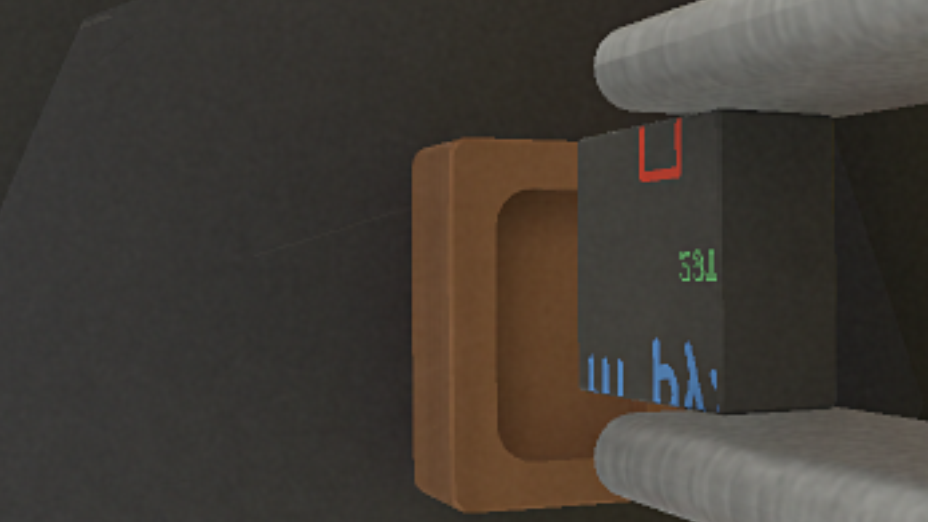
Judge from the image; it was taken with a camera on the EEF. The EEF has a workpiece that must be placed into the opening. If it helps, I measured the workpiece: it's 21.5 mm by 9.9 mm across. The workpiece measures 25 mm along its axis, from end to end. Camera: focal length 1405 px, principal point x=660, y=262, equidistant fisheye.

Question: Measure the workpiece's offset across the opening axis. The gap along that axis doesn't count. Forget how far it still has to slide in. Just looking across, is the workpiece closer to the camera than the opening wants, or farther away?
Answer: closer

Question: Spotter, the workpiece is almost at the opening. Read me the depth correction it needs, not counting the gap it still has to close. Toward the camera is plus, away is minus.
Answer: -7 mm

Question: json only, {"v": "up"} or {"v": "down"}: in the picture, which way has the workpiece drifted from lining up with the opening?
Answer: {"v": "up"}

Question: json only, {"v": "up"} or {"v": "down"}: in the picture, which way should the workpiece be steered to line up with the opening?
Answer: {"v": "down"}

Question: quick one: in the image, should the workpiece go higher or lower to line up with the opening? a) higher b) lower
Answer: b
